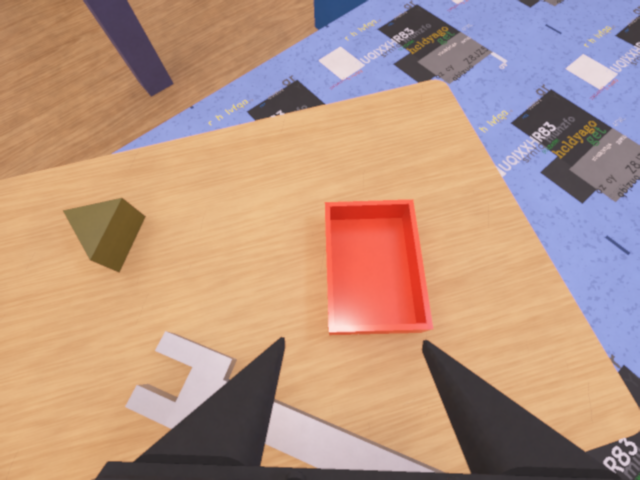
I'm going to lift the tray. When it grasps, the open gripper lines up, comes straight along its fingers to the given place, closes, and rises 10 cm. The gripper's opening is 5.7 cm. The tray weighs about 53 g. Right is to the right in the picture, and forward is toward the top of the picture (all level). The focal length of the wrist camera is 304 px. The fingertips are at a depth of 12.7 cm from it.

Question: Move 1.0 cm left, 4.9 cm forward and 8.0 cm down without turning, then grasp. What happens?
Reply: The fingers miss it, and close on air.

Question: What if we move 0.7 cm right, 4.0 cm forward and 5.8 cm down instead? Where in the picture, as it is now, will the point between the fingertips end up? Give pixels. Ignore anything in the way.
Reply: (354, 283)

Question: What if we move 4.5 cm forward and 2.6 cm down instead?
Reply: (346, 260)

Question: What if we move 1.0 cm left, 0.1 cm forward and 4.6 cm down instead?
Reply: (329, 346)

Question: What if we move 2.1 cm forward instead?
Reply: (351, 293)
